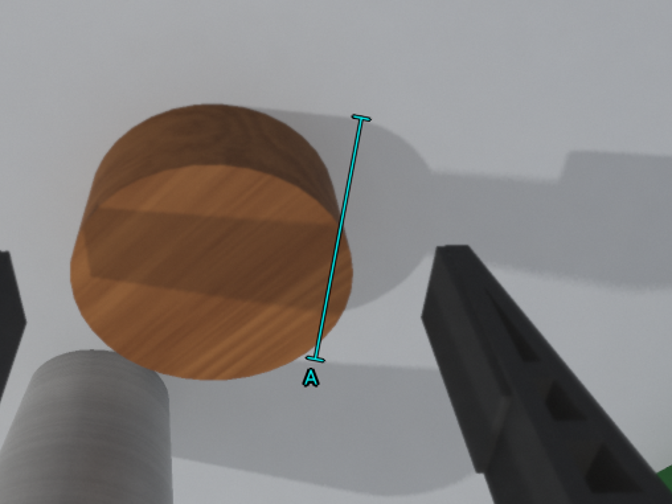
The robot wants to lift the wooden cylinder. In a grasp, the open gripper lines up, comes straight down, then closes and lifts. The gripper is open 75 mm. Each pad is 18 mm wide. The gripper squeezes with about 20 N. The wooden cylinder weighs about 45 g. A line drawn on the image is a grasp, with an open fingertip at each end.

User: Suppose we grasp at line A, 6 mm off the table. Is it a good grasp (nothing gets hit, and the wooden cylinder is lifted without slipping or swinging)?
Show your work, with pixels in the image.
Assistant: Open fingertips: [315, 359] and [361, 117]
Way in: clear.
The fingers overlap it by 20 mm from their tips.
They meet a corner or a slope.
That's too steep for friction to hold.
Answer: No.
